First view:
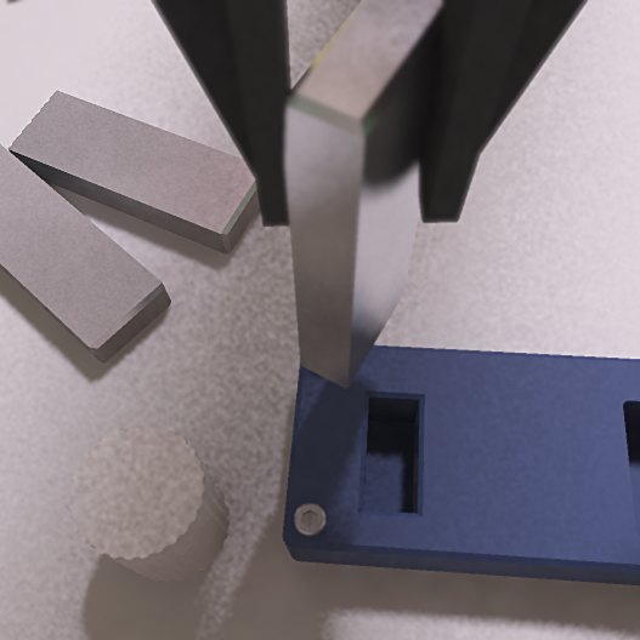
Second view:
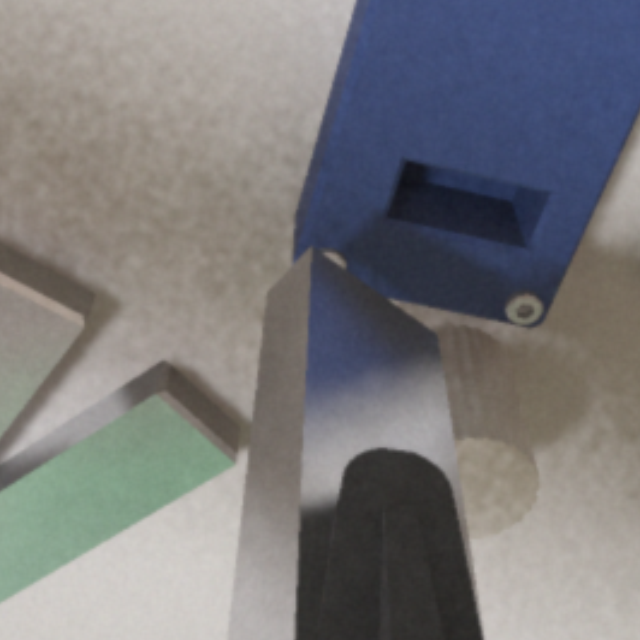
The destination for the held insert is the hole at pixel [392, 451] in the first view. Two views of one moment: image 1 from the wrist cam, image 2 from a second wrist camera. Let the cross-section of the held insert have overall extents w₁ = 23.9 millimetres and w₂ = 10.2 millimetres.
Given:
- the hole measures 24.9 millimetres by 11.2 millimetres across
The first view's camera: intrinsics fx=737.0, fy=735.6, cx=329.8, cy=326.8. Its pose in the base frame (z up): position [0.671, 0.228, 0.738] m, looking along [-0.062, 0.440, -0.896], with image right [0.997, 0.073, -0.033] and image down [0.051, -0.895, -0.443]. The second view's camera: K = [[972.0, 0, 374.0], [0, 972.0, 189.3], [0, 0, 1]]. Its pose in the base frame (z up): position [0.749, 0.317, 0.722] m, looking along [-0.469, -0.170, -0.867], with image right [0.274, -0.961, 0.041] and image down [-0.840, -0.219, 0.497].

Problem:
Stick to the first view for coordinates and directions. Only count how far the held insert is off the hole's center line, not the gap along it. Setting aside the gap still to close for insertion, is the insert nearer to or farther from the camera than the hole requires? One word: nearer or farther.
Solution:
farther

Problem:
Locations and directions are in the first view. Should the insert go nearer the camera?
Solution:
Yes

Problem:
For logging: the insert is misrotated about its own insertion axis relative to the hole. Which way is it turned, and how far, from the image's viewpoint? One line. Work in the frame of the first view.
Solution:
clockwise 25 degrees

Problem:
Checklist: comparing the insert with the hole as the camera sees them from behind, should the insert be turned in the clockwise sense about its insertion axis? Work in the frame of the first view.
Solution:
No

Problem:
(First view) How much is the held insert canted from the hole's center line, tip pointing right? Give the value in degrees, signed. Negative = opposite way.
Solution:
-2

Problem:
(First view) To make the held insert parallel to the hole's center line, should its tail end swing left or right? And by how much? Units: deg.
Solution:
2 degrees left

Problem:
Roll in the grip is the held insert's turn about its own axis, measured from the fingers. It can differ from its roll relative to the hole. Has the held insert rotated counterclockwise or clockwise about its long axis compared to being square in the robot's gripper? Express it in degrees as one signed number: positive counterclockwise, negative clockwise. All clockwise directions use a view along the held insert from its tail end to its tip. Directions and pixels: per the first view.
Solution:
-31

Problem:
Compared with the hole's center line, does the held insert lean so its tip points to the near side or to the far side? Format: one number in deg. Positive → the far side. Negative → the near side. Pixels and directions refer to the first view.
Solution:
-1

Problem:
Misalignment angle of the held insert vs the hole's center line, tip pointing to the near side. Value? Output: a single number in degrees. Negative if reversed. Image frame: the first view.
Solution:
+1

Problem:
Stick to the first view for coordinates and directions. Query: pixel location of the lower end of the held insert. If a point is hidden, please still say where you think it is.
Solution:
(353, 330)

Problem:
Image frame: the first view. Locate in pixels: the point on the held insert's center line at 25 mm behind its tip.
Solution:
(358, 263)

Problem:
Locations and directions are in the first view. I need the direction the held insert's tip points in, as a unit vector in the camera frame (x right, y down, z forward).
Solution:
[-0.01, 0.46, 0.89]

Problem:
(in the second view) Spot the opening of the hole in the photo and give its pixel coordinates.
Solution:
(469, 208)

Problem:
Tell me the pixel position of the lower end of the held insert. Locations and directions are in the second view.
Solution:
(353, 309)

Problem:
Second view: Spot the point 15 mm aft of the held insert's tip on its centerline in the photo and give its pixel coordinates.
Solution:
(355, 373)

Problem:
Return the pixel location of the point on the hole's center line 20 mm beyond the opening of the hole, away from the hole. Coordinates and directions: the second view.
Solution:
(486, 279)

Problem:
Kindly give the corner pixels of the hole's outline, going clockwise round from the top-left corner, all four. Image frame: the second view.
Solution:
(406, 162), (551, 196), (528, 252), (386, 220)

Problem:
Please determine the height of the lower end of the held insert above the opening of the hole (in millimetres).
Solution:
21

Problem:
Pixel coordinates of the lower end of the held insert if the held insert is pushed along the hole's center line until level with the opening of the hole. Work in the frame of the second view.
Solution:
(350, 231)

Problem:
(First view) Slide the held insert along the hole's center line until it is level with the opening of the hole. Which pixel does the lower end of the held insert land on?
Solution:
(354, 372)
